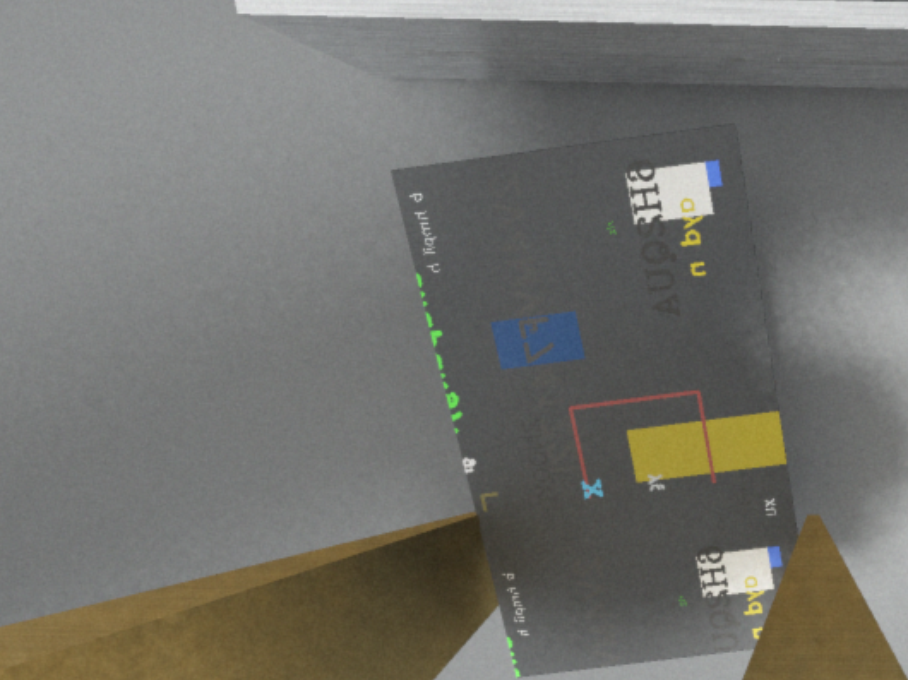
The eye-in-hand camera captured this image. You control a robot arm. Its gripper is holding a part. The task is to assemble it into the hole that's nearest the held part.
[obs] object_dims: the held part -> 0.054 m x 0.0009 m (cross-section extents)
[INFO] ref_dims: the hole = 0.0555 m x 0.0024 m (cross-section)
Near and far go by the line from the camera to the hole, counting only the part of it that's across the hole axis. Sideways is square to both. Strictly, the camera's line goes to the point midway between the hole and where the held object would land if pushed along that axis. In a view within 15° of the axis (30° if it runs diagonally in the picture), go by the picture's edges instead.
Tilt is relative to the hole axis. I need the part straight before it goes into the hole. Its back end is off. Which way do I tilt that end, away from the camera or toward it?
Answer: Away from the camera.
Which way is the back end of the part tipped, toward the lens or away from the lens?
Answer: Toward the lens
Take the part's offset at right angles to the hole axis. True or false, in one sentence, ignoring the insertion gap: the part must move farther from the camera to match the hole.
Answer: True, it must move farther from the camera.
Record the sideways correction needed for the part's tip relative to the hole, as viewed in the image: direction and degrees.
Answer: Right, 7°
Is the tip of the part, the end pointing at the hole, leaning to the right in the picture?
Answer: No
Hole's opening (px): (568, 56)
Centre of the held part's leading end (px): (562, 147)
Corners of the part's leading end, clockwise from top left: (398, 168), (726, 123), (727, 125), (402, 169)
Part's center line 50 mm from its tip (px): (626, 463)
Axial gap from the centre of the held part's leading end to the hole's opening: 14 mm
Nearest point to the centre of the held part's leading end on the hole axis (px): (576, 153)
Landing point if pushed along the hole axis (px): (554, 44)
